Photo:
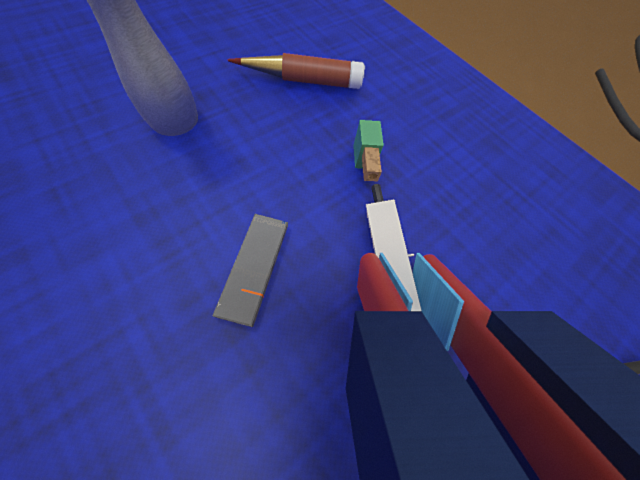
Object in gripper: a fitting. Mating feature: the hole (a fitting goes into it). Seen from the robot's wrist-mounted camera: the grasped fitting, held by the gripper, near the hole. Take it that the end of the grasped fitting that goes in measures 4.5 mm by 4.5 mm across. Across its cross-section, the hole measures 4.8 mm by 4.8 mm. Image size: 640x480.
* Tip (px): (375, 186)
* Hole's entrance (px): (372, 176)
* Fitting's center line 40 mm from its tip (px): (391, 259)
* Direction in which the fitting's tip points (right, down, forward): [-0.12, -0.93, 0.36]
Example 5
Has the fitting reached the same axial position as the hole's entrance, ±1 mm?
No
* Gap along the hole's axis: 6.4 mm
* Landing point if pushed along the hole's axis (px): (374, 176)
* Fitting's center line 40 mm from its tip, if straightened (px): (383, 258)
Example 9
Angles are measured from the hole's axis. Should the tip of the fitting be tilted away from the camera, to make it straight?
Yes
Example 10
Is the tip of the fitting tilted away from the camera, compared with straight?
No
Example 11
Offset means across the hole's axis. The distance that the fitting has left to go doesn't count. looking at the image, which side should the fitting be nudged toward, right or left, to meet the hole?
left
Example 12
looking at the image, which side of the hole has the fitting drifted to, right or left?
right
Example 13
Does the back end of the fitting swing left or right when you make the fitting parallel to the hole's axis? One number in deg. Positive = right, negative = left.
-5
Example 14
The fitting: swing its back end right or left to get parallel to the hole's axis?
Left
